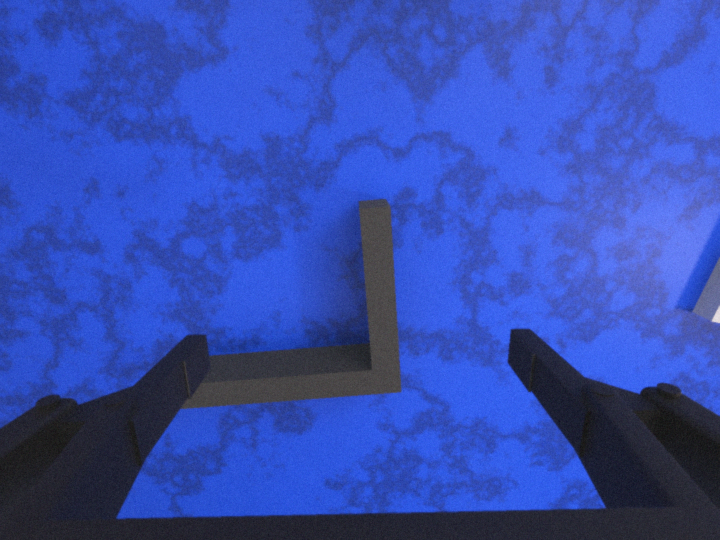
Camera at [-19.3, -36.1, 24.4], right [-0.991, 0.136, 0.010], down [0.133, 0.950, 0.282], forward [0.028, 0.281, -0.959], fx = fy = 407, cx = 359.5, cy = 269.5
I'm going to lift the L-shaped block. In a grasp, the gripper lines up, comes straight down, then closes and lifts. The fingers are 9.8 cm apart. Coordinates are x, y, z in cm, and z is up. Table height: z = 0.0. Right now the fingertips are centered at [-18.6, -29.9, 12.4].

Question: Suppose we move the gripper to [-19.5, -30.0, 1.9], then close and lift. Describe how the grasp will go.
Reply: It's held firmly, and lifts cleanly.

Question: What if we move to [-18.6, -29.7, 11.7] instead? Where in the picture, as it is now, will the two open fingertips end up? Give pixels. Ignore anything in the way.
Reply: [217, 348] and [501, 343]

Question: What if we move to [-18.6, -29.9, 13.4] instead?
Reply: [196, 367] and [521, 361]
